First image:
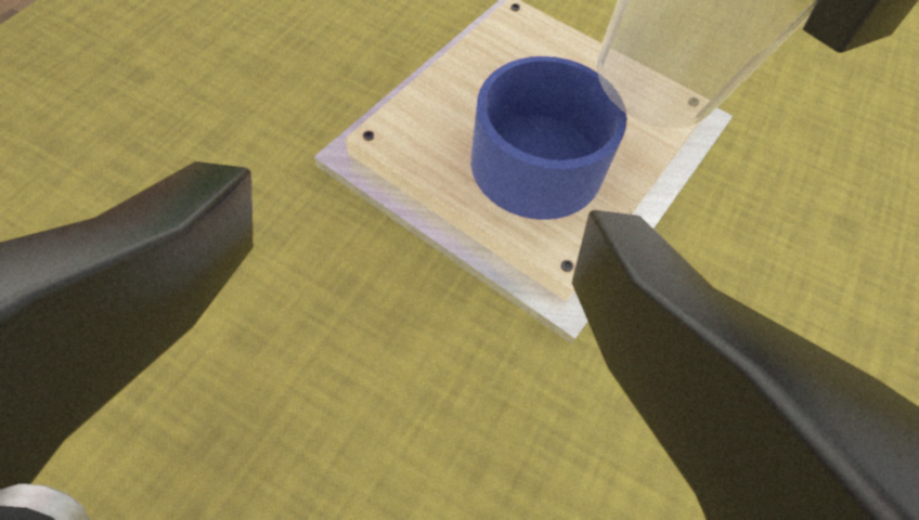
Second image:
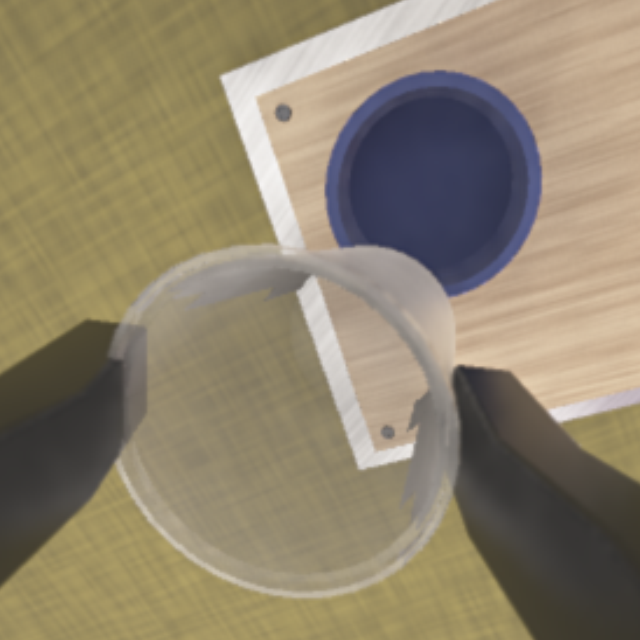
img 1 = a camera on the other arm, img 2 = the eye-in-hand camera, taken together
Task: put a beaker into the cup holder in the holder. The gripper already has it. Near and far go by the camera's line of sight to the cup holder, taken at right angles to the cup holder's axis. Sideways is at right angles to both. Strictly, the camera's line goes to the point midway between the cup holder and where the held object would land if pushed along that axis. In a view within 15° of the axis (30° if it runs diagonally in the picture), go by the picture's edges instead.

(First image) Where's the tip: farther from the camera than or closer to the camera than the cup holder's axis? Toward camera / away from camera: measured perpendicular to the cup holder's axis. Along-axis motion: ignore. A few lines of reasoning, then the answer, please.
Tip at [659, 73], cup holder at [552, 107]
Gap along the axis ≈ 8.7 mm
Pushed straight in, it lands at [648, 96]
Its miss has a component of 40.1 px farther from the camera
Scale that way ≈ 2.42 px/mm
Offset = 40.1 / 2.42 = 16.6 mm
=> farther
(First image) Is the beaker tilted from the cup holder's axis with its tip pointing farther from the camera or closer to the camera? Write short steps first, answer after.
Tip at [659, 73]
20 mm back along its center line: [693, 21]
If it were straight, that would be at [687, 13]
The difference has a component of 5.5 px closer to the camera
At about 2.47 px/mm, that's 5.5 / 2.47 = 2.2 mm
Its rear end leans asin(2.2 / 20) = 6° that way, so its tip points farther from the camera
=> farther
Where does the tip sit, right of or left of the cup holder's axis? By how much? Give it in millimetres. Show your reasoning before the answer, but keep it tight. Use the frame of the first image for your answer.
Tip at [659, 73], cup holder at [552, 107]
Gap along the axis ≈ 8.7 mm
Pushed straight in, it lands at [648, 96]
Its miss has a component of 86.8 px right
Scale that way ≈ 3.41 px/mm
Offset = 86.8 / 3.41 = 25.5 mm
=> right, 25.5 mm
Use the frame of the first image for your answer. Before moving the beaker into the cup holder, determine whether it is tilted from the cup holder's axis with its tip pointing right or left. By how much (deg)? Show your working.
Tip at [659, 73]
20 mm back along its center line: [693, 21]
If it were straight, that would be at [687, 13]
The difference has a component of 7.7 px right
At about 4.03 px/mm, that's 7.7 / 4.03 = 1.9 mm
Its rear end leans asin(1.9 / 20) = 5° that way, so its tip points left
=> left, 5°
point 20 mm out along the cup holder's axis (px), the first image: [567, 52]
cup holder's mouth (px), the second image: [431, 193]
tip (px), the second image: [368, 335]
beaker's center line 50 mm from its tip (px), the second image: [292, 415]
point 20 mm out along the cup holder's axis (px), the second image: [433, 200]
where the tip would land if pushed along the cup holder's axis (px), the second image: [371, 324]
